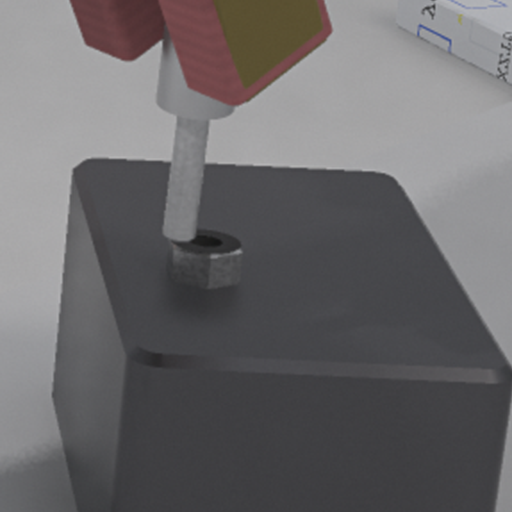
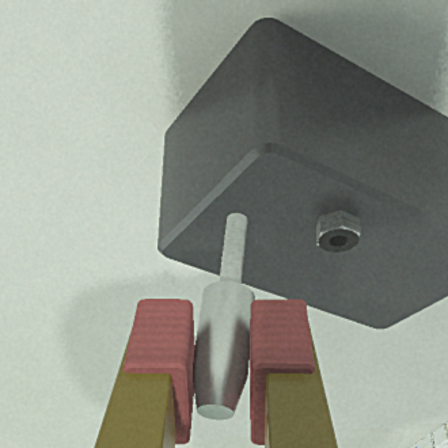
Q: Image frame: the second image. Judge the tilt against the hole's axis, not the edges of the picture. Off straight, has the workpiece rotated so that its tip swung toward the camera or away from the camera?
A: Away from the camera
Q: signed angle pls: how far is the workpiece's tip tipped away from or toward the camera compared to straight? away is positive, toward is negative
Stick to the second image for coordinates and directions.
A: +3.5°
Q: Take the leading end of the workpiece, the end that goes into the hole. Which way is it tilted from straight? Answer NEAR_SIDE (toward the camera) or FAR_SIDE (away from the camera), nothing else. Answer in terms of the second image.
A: FAR_SIDE
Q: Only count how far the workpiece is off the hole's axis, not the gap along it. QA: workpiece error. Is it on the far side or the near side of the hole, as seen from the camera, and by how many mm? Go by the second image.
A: Near side, 29 mm
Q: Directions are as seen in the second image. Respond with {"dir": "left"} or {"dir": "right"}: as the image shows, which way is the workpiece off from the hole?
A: {"dir": "left"}
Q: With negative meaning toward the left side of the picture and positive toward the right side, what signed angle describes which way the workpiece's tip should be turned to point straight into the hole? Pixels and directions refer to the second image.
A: -4.6°
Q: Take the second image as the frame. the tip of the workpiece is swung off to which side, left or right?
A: right
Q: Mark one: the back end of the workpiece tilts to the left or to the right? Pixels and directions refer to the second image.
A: left
